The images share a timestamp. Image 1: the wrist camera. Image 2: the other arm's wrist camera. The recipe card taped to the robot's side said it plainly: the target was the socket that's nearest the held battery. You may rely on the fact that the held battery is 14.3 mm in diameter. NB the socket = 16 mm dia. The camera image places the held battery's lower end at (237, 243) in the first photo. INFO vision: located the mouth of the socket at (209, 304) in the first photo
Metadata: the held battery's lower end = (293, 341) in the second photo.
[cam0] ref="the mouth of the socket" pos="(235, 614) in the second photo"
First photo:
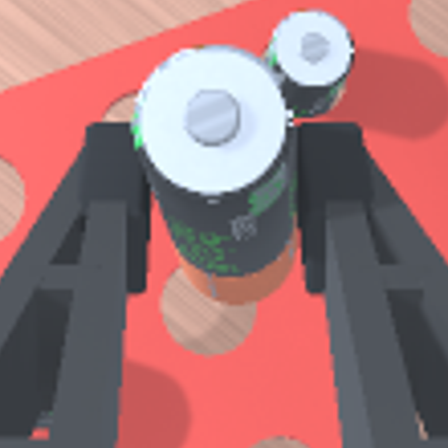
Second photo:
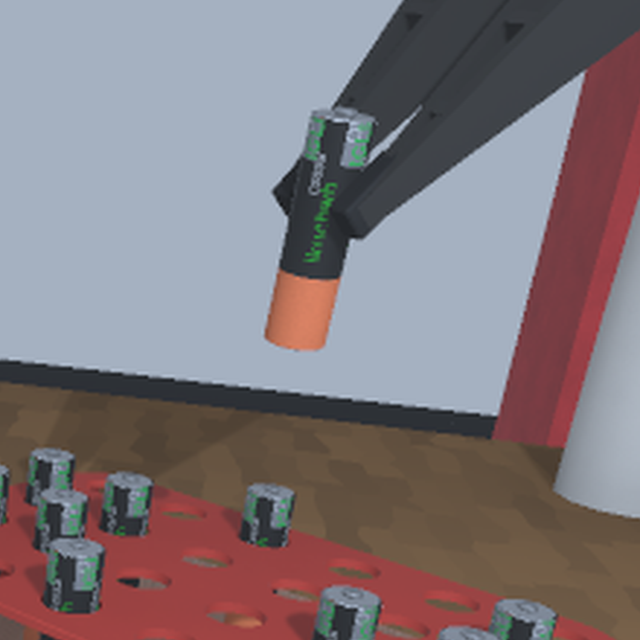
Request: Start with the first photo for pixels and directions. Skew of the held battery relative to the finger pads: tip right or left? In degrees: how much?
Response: 4° right
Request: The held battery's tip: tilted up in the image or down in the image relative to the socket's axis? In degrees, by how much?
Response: 3° down
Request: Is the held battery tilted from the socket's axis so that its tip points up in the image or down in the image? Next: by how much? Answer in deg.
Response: 3° down
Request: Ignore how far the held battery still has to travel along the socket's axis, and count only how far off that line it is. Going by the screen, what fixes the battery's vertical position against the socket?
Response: Bring it higher
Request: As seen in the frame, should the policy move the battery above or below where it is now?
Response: Above
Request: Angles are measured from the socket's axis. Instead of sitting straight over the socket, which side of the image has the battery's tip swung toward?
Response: Right
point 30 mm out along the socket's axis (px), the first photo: (221, 277)
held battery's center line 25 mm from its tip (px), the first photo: (226, 191)
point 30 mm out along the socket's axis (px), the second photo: (256, 502)
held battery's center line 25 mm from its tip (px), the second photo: (318, 233)
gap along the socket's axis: 70 mm
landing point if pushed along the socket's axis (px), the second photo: (243, 614)
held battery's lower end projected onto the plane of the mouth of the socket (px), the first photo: (204, 316)
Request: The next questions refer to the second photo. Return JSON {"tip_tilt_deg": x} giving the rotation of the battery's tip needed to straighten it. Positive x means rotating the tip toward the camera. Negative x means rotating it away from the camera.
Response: {"tip_tilt_deg": 7}
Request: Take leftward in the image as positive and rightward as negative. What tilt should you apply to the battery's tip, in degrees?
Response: -2°
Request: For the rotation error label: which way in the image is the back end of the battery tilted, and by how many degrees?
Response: Right, 2°
